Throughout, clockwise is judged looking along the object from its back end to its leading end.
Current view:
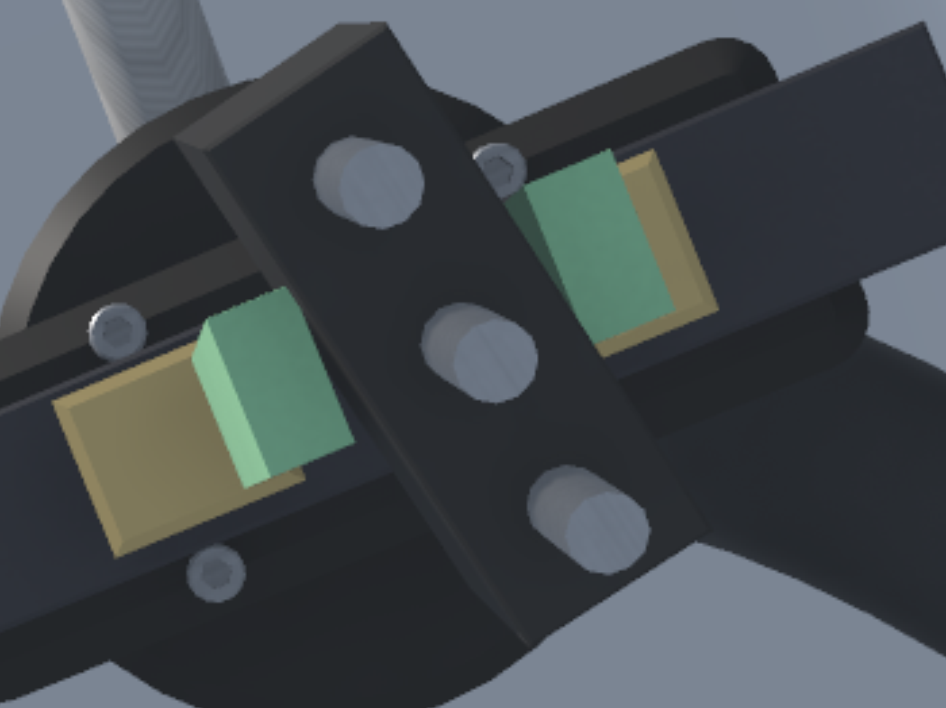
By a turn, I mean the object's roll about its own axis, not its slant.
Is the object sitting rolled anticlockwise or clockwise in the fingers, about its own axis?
Clockwise
